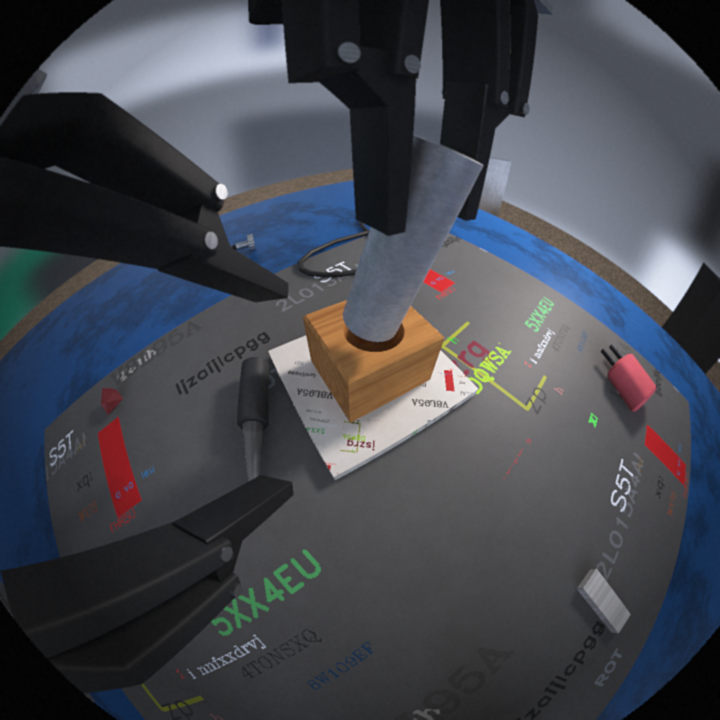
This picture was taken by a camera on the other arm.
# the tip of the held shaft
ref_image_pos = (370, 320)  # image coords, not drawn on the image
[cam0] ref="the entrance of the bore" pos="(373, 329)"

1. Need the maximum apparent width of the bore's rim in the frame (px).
61 px
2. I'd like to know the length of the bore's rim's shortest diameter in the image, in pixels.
43 px
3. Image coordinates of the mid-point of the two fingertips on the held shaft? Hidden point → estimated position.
(420, 217)
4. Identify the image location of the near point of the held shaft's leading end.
(369, 340)
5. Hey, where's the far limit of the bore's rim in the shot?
(374, 309)
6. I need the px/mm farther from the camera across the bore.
1.4
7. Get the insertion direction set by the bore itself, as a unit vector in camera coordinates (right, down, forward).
[-0.03, 0.64, 0.77]
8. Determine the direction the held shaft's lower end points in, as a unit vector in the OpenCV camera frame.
[-0.29, 0.60, 0.75]
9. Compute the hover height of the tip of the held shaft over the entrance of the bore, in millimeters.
14.4 mm
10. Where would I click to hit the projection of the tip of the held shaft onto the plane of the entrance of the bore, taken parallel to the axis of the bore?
(369, 343)
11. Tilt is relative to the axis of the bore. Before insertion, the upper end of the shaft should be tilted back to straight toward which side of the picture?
Left
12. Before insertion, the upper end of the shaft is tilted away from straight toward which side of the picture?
Right
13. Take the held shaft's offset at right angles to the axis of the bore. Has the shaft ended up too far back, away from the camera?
No
